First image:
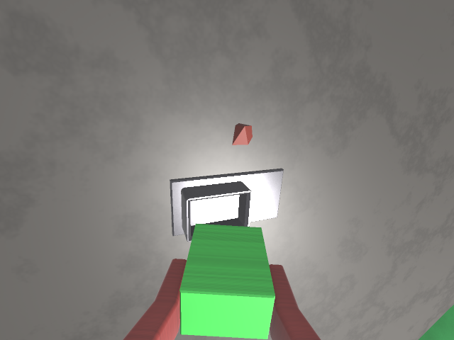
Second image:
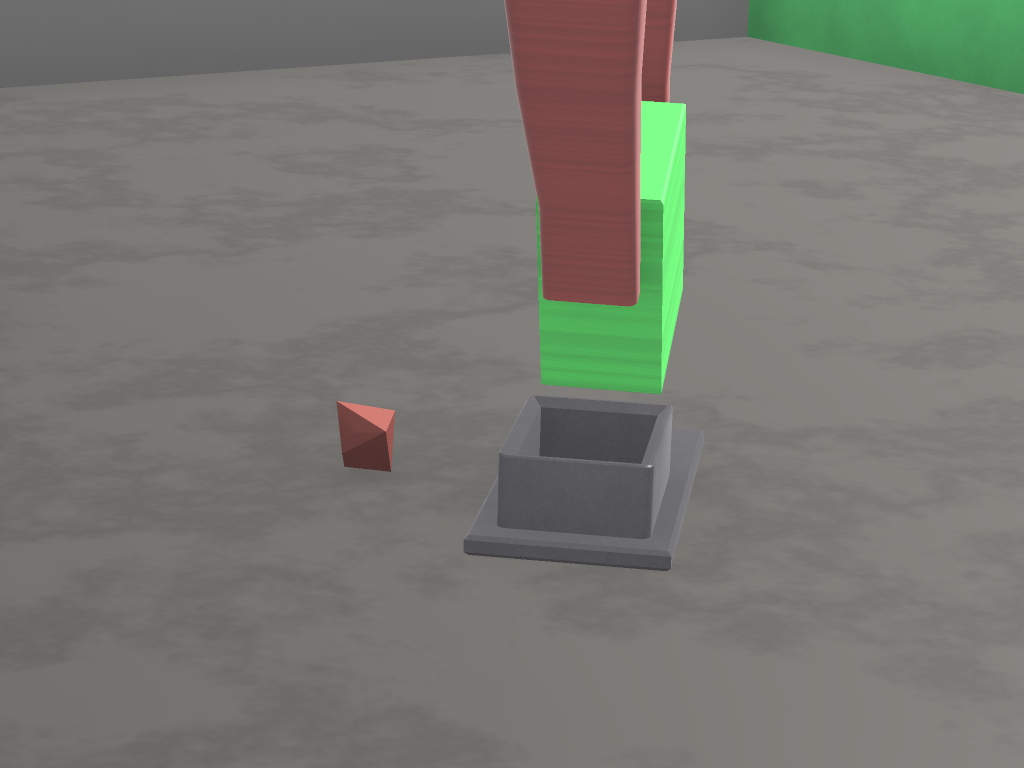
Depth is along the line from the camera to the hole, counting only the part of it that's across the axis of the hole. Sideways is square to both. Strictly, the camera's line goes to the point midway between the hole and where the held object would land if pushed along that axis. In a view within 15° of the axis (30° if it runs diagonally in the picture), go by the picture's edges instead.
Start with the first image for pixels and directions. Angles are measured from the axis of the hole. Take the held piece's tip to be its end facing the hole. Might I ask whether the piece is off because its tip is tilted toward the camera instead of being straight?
No
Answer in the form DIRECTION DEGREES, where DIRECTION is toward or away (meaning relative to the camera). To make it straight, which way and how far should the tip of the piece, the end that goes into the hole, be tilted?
toward 10.3
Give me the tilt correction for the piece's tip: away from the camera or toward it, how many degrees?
Toward the camera, 10.3°
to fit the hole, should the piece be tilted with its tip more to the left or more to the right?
left
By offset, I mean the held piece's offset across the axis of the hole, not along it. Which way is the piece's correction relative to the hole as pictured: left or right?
Right
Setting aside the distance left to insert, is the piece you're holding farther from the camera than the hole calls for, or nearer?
Farther
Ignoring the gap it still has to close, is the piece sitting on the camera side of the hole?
No
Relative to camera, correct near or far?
Near
